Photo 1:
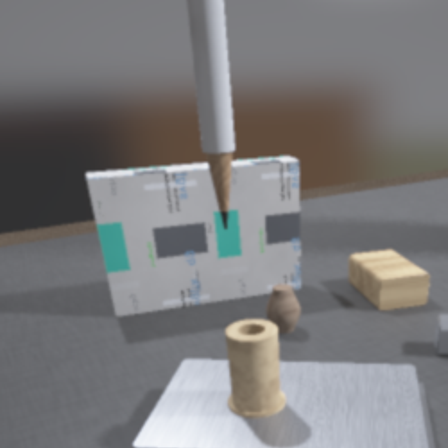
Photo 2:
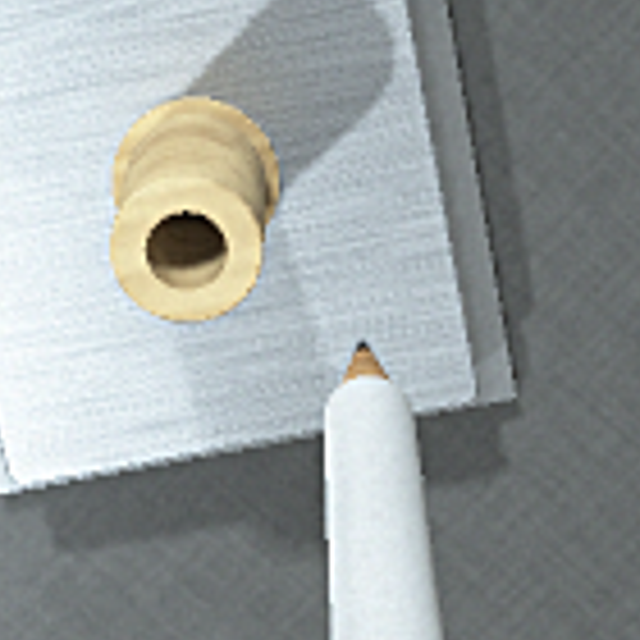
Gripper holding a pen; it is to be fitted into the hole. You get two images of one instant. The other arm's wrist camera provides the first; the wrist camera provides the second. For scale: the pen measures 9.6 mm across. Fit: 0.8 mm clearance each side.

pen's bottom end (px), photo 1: [225, 229]
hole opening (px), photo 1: [251, 329]
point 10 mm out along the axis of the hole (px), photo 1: [249, 305]
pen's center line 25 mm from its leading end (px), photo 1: [217, 143]
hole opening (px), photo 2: [186, 251]
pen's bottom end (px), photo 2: [362, 344]
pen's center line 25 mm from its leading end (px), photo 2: [369, 425]
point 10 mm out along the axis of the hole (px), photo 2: [183, 274]
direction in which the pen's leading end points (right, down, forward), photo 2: [0.01, -0.38, 0.93]
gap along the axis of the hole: 44.7 mm
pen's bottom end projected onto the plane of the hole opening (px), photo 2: [352, 228]
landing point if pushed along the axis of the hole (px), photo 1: [237, 354]

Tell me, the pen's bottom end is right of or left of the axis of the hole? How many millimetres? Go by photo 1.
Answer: 6.1 mm left

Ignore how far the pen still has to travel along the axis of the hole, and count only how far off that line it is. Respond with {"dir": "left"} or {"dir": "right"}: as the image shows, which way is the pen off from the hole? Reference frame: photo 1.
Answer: {"dir": "left"}

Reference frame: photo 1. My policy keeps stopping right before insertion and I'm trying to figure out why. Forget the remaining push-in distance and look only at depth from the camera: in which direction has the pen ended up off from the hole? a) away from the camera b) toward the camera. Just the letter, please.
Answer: b

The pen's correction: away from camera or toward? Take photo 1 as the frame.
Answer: Away from the camera.
